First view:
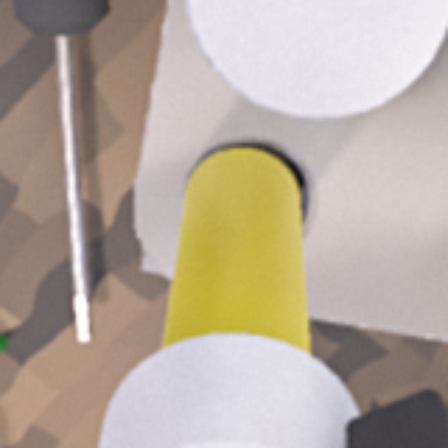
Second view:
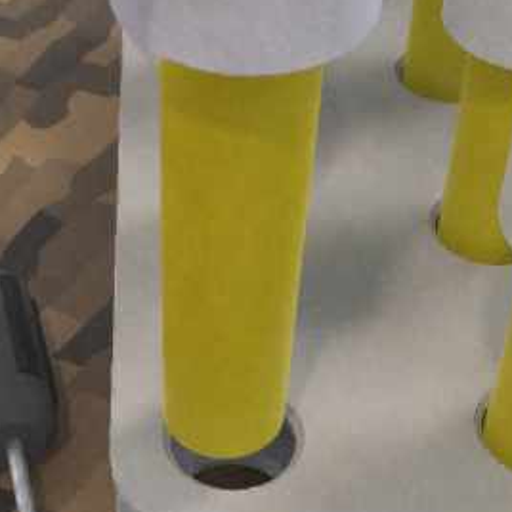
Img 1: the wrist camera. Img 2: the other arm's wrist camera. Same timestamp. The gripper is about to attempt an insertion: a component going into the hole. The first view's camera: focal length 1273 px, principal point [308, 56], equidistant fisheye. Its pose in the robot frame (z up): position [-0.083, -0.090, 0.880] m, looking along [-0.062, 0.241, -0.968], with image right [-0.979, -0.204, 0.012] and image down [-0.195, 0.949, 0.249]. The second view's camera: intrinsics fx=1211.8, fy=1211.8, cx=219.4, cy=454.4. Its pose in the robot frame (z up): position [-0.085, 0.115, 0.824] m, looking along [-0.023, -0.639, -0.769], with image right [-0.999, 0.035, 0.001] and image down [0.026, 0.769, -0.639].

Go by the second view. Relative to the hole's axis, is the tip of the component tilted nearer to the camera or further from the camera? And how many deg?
2 degrees further
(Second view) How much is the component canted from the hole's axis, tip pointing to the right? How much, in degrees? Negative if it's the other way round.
-2
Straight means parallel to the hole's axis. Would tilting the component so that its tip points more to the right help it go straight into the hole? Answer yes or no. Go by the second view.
yes
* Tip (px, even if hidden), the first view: [242, 199]
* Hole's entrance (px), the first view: [250, 201]
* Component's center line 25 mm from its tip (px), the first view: [239, 265]
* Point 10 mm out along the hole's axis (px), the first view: [248, 223]
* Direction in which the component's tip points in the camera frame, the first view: [-0.03, -0.29, 0.96]
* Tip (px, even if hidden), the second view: [223, 413]
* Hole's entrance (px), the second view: [233, 434]
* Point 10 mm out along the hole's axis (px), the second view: [234, 392]
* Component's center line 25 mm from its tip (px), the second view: [229, 302]
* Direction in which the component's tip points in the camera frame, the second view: [-0.03, 0.61, 0.79]
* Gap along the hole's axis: 4 mm
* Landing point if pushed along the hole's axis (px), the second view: [223, 428]
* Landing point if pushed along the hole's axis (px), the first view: [242, 192]
